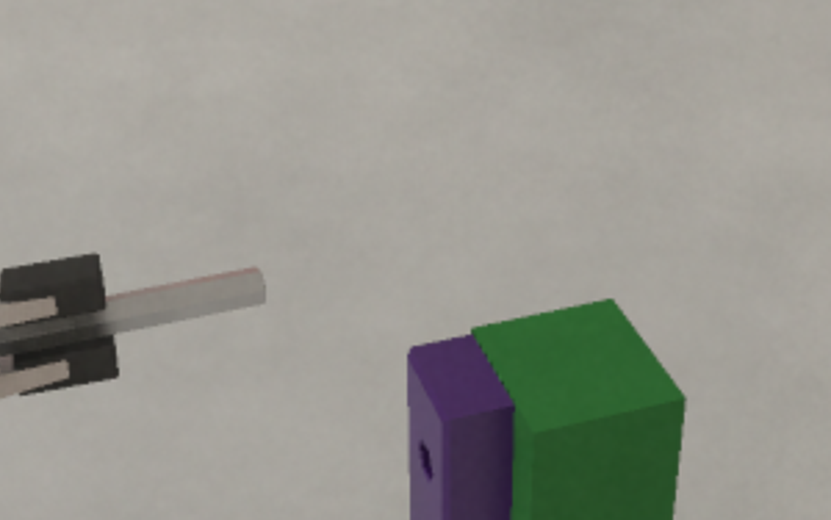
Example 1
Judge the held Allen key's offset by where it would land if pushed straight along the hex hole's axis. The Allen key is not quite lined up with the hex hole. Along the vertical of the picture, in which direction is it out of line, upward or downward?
Upward
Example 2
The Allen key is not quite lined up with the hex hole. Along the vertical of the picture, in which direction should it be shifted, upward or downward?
Downward
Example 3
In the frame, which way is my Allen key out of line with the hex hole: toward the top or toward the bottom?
top
